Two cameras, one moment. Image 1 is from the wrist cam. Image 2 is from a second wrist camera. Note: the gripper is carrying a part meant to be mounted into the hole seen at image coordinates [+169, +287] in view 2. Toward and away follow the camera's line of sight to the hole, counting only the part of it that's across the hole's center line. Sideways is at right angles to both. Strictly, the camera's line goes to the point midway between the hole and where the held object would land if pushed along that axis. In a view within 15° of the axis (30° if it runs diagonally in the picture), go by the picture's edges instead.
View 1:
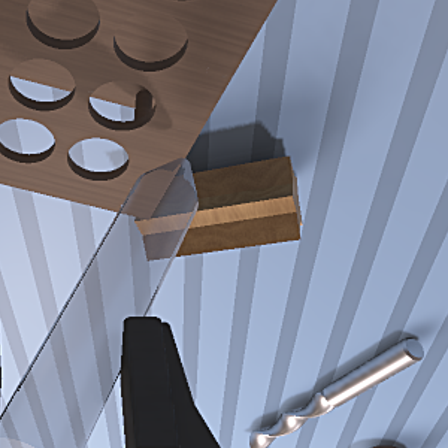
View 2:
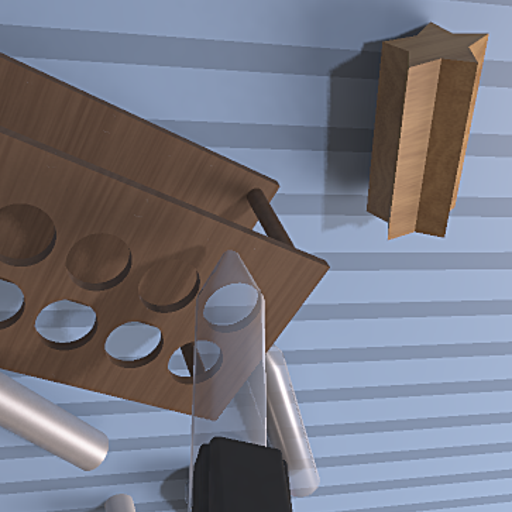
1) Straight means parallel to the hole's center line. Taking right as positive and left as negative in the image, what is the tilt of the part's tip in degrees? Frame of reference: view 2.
18.9°
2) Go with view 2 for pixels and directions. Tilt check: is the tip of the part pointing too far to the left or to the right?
right
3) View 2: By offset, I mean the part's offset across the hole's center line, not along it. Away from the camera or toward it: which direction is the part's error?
Toward the camera.
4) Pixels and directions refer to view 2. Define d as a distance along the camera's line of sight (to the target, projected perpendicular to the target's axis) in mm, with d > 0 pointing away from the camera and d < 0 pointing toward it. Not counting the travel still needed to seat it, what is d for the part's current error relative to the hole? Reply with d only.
-7
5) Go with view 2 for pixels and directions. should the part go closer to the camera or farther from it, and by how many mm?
farther from the camera, 7 mm
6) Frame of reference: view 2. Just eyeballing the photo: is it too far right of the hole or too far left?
It's too far right.
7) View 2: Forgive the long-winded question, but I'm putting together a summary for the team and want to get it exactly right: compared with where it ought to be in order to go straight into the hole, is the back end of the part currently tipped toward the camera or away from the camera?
Away
